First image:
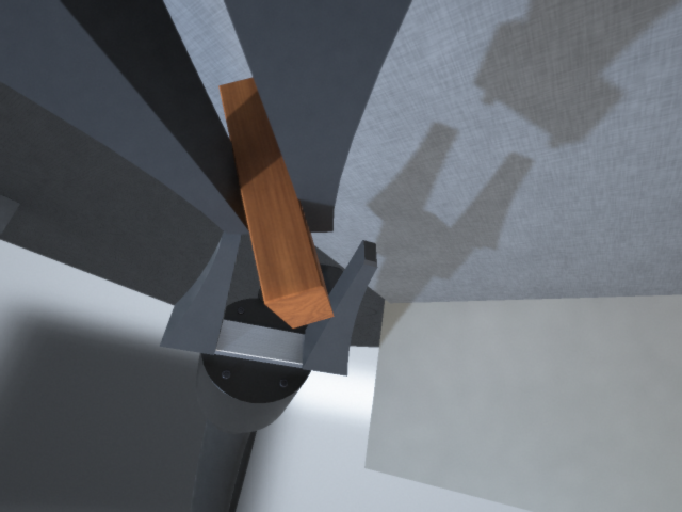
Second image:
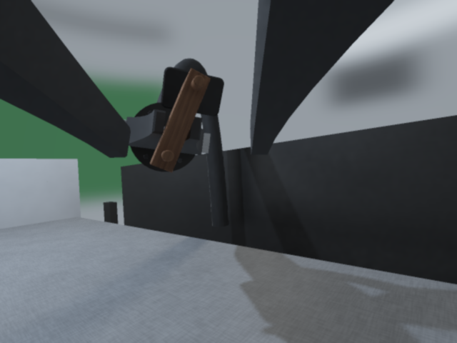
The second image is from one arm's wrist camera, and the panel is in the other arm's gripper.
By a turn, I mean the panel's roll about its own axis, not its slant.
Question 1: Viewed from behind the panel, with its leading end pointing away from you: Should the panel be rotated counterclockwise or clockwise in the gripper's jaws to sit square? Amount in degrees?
16° clockwise
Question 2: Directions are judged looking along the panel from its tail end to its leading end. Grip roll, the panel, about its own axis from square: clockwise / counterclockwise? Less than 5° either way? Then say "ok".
counterclockwise
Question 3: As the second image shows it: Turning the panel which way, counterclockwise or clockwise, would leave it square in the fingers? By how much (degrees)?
16° counterclockwise
